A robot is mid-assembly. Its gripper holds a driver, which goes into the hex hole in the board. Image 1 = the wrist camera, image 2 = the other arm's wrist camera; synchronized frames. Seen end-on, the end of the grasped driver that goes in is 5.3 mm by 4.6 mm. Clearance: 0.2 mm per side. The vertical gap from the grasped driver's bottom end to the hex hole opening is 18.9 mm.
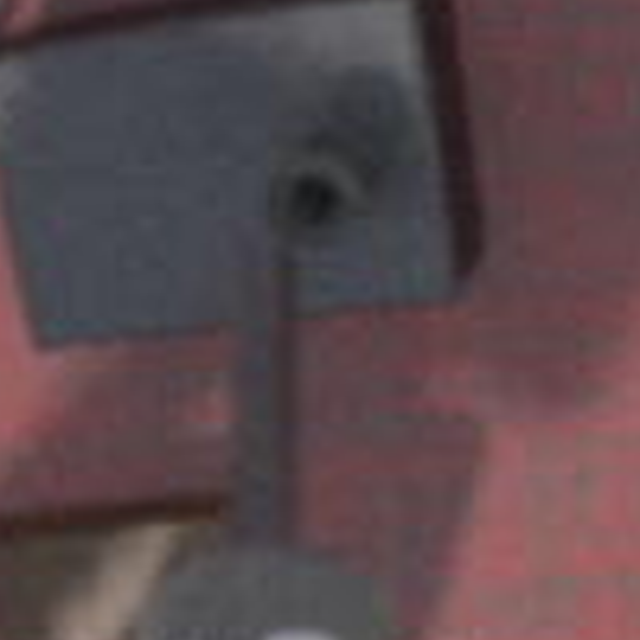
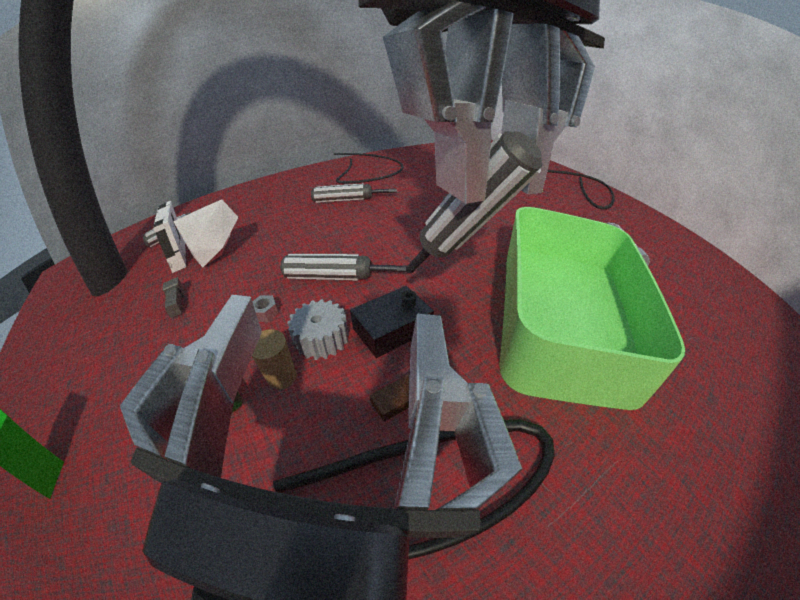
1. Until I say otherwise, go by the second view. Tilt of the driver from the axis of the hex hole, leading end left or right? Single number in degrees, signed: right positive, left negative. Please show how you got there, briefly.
Leading end at (409,270)
50 mm back along its center line: (450,225)
If it were straight, that would be at (409,193)
The difference has a component of 39.8 px right
At about 1.97 px/mm, that's 39.8 / 1.97 = 20.2 mm
Its tail end leans asin(20.2 / 50) = 24° that way, so its leading end points left
Answer: -24

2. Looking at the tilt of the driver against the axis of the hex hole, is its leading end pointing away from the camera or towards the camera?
away

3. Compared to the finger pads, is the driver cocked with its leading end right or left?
left

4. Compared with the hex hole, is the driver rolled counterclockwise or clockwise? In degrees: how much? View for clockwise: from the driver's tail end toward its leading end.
Hard to tell from this view: probably between 30° clockwise and 1° clockwise. A closer look or another angle would help.
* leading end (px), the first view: (266,257)
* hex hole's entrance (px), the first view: (313,201)
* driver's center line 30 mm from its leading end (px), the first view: (264,563)
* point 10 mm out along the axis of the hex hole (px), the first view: (286,234)
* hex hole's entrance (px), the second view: (408,295)
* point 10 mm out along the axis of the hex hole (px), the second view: (408,282)
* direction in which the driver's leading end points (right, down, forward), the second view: [-0.38, 0.36, 0.85]
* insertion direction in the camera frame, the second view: [0.01, 0.76, 0.65]
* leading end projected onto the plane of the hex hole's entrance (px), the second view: (408,294)
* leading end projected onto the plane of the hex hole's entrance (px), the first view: (319,193)

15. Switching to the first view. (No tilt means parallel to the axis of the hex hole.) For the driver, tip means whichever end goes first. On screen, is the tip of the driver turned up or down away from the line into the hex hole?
up
